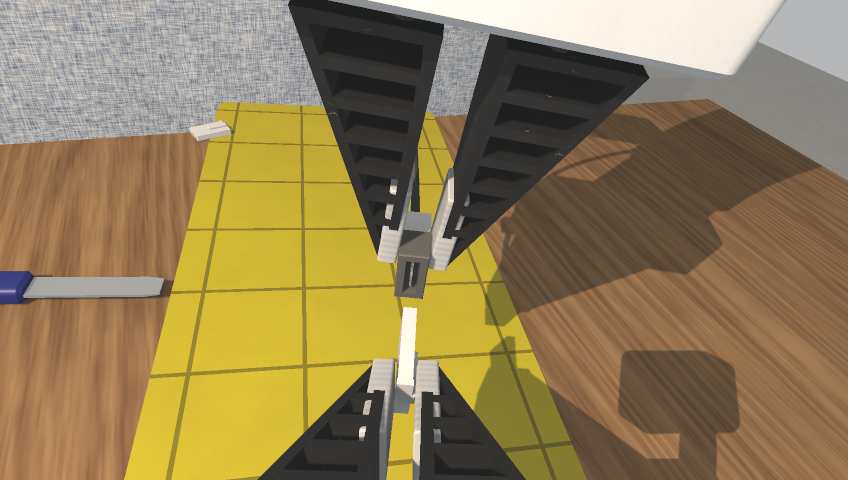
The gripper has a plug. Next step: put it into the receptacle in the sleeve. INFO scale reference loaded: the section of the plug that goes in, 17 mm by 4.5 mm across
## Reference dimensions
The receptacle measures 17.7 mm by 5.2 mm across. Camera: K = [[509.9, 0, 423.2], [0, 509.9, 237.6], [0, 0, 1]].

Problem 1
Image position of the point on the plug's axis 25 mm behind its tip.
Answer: [403, 388]

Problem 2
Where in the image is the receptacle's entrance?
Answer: [411, 278]

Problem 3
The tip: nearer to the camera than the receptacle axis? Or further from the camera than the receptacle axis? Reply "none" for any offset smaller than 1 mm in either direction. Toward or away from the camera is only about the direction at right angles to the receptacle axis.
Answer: Further

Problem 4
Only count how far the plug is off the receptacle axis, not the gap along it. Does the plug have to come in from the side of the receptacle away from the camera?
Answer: Yes

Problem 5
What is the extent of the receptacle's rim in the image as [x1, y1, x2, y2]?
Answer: [402, 261, 420, 294]

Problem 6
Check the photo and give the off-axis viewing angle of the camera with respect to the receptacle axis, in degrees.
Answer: 50°

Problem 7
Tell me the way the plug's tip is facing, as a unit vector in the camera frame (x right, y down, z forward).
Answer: [0.04, -0.71, 0.70]

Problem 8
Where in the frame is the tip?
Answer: [408, 321]

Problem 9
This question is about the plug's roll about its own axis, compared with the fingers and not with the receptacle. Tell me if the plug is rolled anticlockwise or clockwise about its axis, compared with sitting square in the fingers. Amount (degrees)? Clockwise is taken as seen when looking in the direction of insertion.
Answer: Clockwise, 5°

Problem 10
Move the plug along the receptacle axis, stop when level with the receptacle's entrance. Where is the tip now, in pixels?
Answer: [410, 286]

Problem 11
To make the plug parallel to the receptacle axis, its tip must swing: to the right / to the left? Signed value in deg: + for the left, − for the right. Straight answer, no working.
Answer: 0

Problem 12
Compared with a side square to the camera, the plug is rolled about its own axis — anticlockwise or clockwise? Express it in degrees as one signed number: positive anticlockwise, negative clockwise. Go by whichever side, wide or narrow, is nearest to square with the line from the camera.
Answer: -3

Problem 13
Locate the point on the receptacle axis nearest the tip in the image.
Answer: [408, 313]
